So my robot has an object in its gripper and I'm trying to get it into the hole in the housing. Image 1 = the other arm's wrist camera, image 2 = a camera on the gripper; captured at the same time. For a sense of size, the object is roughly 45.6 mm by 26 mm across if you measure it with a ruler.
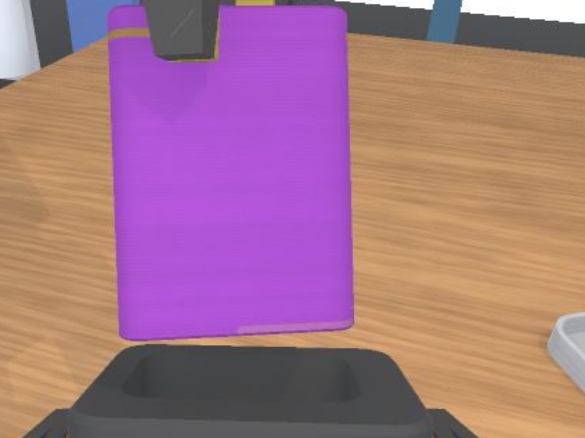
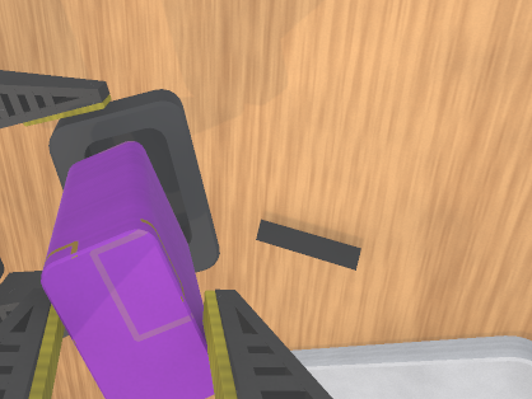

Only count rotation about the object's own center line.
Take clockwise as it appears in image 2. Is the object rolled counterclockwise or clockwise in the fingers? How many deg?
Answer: 24° counterclockwise
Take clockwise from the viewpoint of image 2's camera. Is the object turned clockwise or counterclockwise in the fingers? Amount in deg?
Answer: 24° counterclockwise
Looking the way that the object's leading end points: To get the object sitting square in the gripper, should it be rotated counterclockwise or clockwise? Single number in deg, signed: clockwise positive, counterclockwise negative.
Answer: 24
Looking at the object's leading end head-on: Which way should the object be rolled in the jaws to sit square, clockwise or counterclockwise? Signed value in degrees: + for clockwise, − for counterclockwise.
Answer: -24
